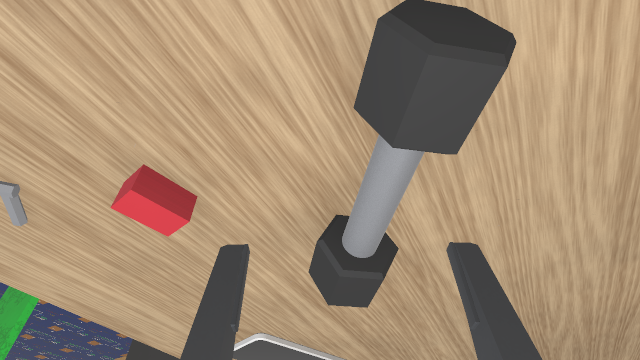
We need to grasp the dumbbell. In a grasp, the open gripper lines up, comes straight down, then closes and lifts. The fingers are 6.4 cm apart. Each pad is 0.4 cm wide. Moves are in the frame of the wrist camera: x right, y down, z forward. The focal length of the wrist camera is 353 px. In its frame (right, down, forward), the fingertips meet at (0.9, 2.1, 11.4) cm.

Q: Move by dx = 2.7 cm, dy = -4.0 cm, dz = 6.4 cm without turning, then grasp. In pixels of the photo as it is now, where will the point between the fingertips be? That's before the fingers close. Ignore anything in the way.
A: (392, 143)

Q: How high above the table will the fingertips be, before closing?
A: 2.3 cm

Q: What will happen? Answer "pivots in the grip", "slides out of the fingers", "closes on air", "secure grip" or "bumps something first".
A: pivots in the grip

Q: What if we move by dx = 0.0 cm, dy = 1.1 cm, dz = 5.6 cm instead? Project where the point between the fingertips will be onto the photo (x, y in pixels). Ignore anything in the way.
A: (339, 248)

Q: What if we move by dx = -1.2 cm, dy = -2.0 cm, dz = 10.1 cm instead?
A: (315, 182)

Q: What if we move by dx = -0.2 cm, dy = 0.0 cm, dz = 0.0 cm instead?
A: (341, 246)

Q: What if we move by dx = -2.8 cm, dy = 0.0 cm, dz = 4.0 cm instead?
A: (276, 229)

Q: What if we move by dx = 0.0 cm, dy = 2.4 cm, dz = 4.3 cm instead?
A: (340, 282)

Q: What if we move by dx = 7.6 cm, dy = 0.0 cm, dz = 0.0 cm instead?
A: (586, 246)

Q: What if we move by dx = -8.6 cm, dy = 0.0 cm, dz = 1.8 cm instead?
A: (114, 237)
